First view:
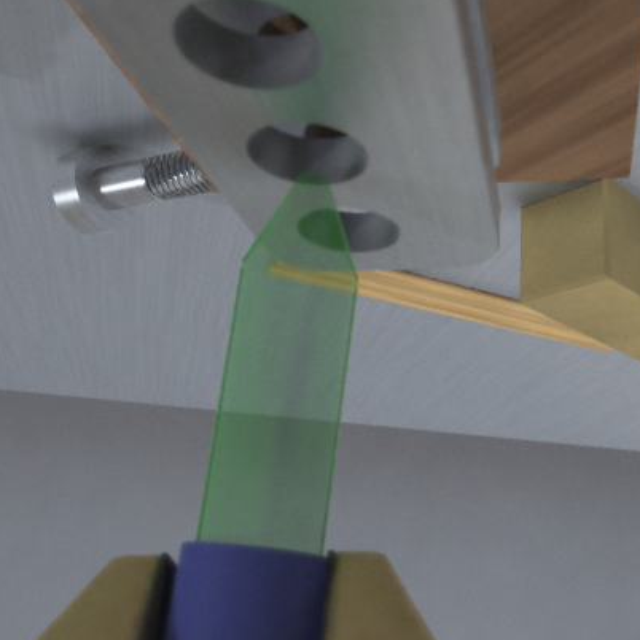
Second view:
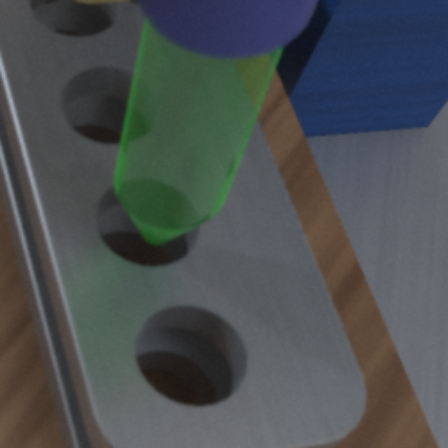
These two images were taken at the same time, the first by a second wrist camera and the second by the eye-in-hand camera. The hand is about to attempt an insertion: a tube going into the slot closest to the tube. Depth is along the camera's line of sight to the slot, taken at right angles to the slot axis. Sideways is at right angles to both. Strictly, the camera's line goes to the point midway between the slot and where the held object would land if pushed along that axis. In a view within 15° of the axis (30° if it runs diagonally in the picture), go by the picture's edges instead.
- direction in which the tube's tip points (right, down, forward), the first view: [0.09, -0.97, 0.23]
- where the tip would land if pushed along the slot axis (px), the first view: (315, 167)
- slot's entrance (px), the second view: (147, 221)
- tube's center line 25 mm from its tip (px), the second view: (182, 139)
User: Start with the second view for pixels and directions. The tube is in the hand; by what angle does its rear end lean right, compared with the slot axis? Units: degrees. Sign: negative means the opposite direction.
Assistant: -4
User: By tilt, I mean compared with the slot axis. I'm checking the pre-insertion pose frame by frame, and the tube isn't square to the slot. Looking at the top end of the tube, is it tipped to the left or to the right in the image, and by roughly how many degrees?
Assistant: To the left, about 4°
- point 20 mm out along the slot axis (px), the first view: (299, 290)
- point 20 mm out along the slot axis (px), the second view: (177, 147)
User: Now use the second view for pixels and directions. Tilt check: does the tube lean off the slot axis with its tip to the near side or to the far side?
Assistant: far side
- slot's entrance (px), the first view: (308, 155)
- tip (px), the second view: (155, 233)
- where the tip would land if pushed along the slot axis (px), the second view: (153, 239)
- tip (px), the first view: (314, 179)
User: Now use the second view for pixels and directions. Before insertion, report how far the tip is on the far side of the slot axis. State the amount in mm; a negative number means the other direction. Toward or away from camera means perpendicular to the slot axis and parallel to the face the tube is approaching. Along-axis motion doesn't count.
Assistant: -2.8
